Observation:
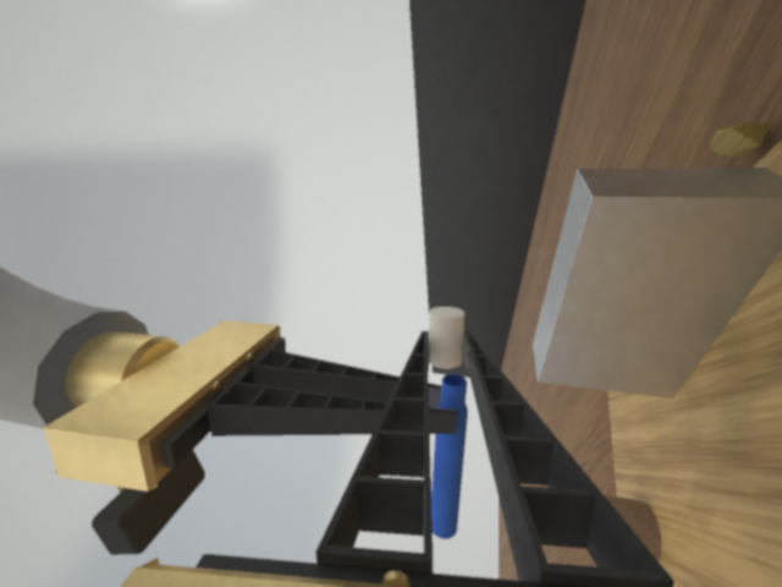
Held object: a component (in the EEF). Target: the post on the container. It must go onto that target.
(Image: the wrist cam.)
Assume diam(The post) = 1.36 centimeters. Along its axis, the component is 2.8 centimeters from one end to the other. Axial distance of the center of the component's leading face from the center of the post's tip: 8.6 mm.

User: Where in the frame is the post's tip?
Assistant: (454, 380)
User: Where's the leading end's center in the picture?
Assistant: (445, 360)
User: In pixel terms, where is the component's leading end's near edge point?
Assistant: (444, 368)
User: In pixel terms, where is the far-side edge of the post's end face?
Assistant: (454, 373)
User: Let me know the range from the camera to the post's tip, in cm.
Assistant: 19.3 cm
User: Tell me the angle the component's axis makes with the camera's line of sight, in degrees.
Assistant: 63°
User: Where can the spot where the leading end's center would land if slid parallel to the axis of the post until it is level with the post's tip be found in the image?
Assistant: (444, 374)
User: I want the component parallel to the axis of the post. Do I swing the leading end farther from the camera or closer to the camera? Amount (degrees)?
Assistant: farther, 1°
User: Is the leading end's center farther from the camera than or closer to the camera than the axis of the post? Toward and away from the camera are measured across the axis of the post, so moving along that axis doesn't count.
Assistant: farther
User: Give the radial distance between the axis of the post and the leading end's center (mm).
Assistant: 7.3 mm
